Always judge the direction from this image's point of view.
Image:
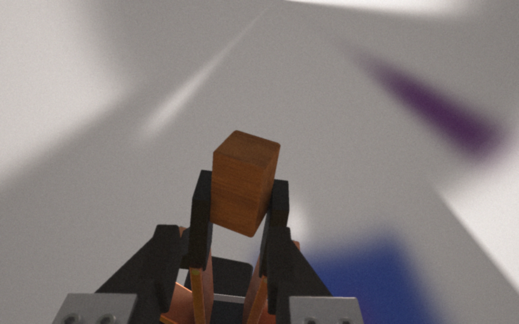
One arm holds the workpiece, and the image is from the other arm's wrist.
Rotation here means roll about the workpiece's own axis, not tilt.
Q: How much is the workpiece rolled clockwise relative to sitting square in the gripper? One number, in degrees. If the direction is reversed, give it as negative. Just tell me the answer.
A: 18

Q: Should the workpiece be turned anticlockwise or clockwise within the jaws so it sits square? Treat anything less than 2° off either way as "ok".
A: Anticlockwise
